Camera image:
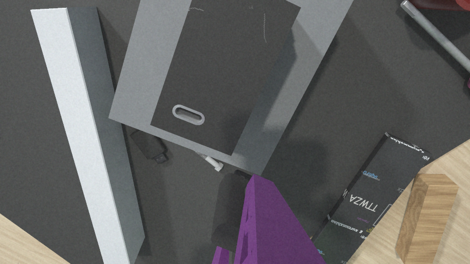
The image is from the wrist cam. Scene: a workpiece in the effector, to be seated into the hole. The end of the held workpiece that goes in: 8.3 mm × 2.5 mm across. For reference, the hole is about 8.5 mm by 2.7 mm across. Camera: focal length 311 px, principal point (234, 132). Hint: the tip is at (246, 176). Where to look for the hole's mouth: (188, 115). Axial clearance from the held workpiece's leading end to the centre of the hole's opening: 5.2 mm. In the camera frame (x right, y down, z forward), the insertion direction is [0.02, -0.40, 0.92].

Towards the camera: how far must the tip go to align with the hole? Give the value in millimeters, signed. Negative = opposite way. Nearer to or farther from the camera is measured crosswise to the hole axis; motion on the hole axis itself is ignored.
14.9

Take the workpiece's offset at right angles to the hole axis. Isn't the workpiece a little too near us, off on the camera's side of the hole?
No

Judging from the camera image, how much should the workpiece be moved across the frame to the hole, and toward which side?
20.5 mm toward the left

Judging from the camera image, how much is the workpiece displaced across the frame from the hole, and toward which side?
20.5 mm toward the right

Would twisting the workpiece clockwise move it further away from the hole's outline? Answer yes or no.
Yes

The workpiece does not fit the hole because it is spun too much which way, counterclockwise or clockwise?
clockwise

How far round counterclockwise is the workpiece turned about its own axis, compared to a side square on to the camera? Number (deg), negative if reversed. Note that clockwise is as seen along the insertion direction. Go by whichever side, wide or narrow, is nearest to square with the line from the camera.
-26

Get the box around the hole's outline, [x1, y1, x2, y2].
[175, 107, 202, 122]

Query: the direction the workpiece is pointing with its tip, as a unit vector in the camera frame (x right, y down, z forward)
[0.05, -0.41, 0.91]

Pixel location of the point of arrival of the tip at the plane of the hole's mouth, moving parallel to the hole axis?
(246, 168)
